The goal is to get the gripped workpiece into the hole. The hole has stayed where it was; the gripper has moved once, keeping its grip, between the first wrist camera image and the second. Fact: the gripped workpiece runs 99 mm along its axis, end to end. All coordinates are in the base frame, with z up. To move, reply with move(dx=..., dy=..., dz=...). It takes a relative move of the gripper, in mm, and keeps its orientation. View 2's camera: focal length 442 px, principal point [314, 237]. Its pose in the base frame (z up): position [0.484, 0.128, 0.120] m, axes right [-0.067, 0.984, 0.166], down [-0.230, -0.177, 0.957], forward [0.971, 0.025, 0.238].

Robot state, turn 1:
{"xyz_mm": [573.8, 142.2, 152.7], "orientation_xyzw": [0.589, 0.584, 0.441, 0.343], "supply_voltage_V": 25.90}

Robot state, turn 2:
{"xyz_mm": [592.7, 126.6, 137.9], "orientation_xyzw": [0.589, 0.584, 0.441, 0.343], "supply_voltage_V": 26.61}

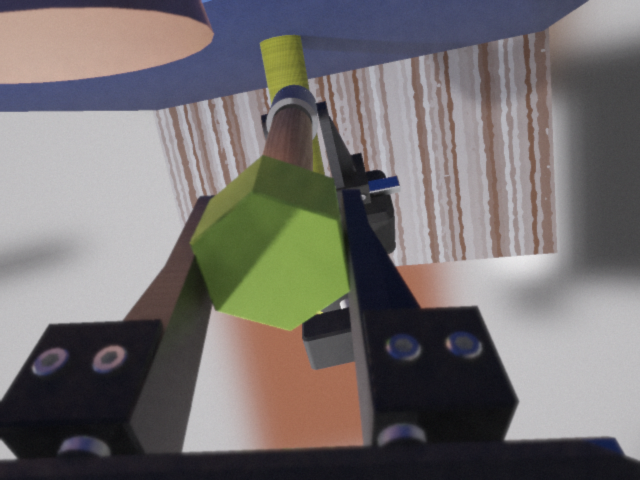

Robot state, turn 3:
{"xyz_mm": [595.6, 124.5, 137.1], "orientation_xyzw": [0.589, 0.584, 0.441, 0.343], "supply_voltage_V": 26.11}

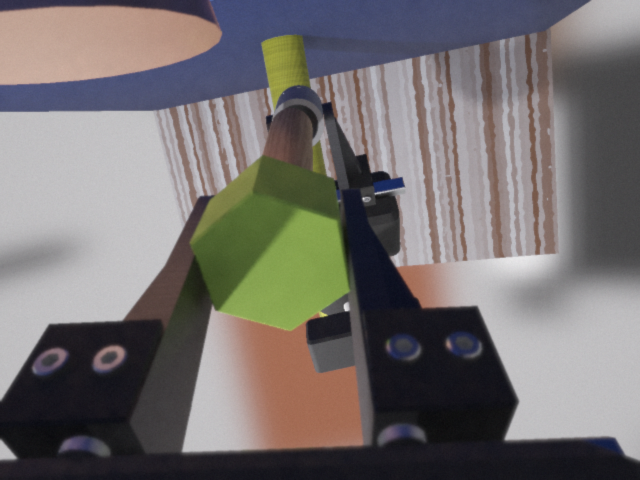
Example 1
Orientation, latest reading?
[0.589, 0.584, 0.441, 0.343]
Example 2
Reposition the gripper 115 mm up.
move(dx=0.0, dy=0.0, dz=115.0)
